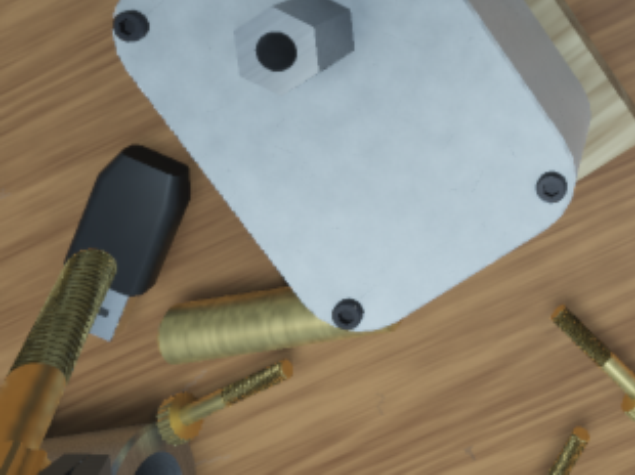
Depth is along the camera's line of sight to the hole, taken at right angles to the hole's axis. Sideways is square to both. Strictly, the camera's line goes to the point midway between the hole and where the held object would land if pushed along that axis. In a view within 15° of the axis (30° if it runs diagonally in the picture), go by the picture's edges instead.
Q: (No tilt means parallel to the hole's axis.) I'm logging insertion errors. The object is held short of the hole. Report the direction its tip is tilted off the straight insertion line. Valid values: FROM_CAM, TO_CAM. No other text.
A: FROM_CAM

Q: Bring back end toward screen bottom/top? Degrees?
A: Toward screen top, 17.9°

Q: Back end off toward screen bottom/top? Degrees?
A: Toward screen bottom, 17.9°

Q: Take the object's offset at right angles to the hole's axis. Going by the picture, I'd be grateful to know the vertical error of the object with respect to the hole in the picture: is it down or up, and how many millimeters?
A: Down, 9.2 mm

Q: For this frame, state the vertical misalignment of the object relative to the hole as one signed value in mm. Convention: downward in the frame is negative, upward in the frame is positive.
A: -9.2 mm
